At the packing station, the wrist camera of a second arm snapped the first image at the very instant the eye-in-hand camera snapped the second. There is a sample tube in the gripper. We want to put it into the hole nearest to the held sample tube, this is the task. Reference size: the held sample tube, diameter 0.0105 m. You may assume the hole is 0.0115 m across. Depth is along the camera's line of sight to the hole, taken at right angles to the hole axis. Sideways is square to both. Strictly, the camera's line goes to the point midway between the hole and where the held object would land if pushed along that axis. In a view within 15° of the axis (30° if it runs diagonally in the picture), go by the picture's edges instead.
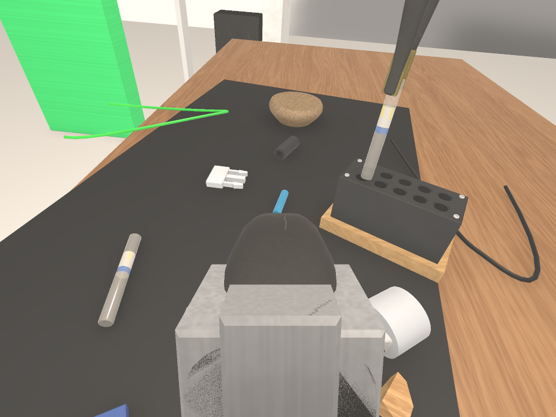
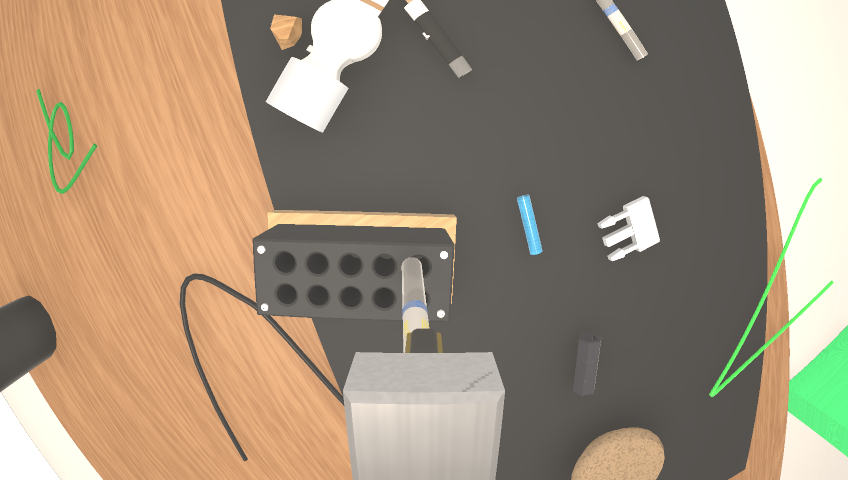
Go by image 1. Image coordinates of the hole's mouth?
[362, 176]
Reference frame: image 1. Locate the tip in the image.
[366, 177]
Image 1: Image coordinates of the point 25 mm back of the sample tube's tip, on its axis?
[374, 152]
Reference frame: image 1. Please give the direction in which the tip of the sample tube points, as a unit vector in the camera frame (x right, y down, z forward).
[-0.16, 0.86, 0.48]
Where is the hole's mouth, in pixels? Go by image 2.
[418, 267]
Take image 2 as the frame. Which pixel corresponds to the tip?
[411, 265]
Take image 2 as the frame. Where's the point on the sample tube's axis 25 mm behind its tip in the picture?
[413, 289]
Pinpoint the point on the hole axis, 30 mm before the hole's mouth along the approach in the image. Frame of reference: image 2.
[421, 284]
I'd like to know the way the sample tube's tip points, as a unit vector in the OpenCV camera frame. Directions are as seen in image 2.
[-0.06, -0.38, 0.92]
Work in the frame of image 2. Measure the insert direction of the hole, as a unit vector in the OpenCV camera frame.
[-0.05, -0.19, 0.98]
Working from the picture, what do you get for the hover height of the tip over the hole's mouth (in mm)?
1.1
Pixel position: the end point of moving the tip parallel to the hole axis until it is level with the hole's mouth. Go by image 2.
[411, 265]
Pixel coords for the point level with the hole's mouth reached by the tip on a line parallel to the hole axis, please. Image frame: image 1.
[365, 178]
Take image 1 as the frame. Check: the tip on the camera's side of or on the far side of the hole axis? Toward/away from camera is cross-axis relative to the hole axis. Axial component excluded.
camera's side
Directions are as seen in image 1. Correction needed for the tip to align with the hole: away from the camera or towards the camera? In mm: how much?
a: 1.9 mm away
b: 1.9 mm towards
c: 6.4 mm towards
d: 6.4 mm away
a
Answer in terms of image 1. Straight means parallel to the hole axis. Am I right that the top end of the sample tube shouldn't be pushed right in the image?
Yes
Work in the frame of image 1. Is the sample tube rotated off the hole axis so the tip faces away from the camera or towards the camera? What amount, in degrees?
11° towards
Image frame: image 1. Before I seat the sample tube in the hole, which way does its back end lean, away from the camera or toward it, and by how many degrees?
Away from the camera, by 11 degrees.
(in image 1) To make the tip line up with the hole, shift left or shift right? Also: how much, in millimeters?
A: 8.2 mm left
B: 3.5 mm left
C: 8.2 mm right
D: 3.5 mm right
B
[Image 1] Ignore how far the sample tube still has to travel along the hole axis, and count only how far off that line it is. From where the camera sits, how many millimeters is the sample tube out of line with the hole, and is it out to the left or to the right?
3.5 mm, to the right
